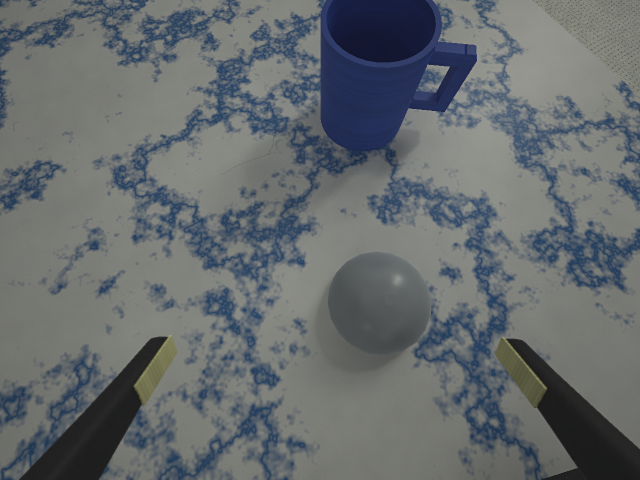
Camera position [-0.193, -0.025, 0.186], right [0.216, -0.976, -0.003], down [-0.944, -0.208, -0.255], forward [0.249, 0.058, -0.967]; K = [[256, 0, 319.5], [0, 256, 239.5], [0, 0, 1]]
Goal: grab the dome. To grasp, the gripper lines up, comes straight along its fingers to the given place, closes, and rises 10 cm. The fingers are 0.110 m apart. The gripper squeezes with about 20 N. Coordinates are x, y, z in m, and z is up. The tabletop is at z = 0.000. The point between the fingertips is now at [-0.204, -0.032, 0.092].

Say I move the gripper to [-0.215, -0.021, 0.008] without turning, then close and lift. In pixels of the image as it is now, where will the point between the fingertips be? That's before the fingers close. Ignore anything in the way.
[307, 339]

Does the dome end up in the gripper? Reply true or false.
false
